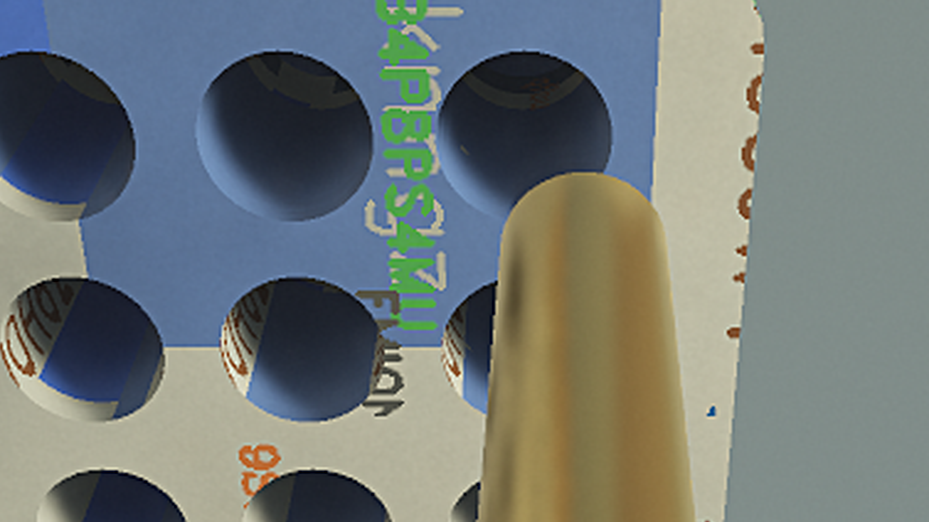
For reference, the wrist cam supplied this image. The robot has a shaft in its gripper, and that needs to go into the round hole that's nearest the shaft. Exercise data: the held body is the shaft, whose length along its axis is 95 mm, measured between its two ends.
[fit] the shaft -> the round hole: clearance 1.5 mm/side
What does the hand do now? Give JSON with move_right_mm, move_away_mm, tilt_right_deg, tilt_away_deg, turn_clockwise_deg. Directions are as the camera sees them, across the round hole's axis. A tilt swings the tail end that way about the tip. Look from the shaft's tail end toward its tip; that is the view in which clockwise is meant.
{"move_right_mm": -5.0, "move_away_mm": -0.2, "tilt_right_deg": 2, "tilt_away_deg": 0, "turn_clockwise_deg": 0}
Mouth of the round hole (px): (523, 139)
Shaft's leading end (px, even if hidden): (583, 243)
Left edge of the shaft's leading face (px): (520, 245)
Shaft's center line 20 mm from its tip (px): (584, 354)
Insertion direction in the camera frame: [0.00, -0.59, 0.81]
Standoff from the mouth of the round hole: 24.0 mm
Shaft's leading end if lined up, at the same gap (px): (524, 243)
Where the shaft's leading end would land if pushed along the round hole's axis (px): (575, 138)
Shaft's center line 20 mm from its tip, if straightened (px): (591, 354)
